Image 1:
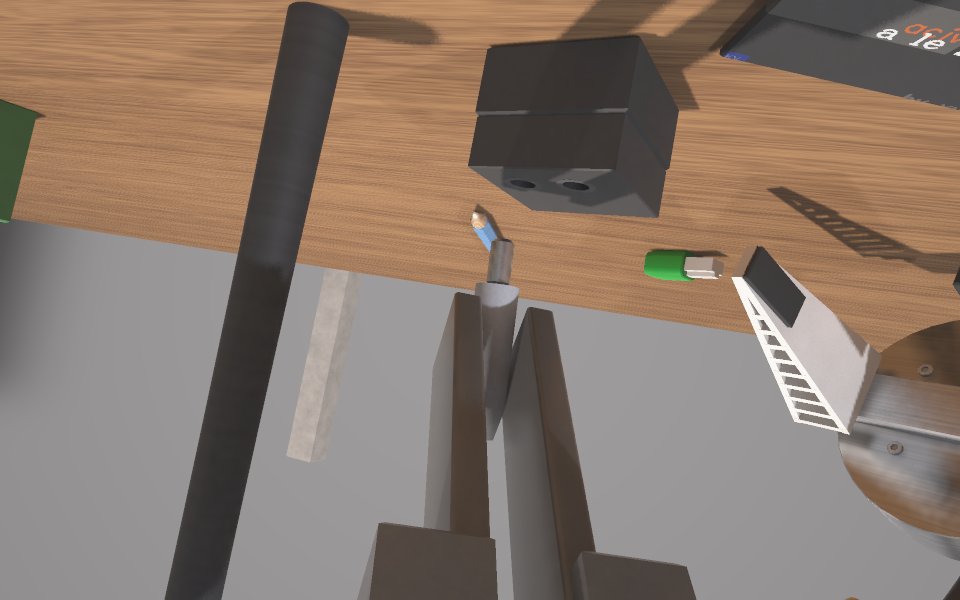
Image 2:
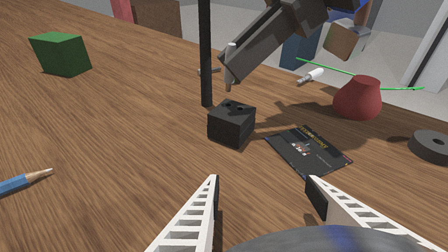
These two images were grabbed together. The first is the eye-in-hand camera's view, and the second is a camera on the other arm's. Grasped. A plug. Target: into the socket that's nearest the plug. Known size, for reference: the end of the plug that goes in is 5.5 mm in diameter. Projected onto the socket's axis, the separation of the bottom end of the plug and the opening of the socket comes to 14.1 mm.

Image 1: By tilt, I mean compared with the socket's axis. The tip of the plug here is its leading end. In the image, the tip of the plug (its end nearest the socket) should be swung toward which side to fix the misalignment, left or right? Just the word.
right

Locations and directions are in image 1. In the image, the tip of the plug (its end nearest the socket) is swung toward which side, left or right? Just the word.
left

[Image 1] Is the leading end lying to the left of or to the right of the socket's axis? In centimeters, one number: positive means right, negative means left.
-0.21

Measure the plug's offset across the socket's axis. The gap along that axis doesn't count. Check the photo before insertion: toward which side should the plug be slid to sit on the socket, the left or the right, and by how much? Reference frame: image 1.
The right, 2.1 mm
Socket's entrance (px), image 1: (523, 183)
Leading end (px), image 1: (503, 239)
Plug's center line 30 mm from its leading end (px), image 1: (487, 367)
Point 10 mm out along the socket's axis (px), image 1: (515, 225)
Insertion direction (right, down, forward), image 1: [0.18, -0.98, 0.08]
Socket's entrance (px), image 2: (228, 104)
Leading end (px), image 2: (228, 91)
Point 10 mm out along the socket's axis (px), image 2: (228, 96)
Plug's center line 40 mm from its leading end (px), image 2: (231, 51)
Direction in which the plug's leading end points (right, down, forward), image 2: [-0.06, 0.77, 0.63]
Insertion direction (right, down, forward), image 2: [-0.02, 0.80, 0.60]
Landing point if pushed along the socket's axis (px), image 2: (227, 103)
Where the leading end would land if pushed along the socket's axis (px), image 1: (514, 181)

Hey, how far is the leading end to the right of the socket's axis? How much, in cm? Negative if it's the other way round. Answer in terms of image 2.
-0.06

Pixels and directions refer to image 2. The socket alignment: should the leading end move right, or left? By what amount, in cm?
Right, 0.06 cm
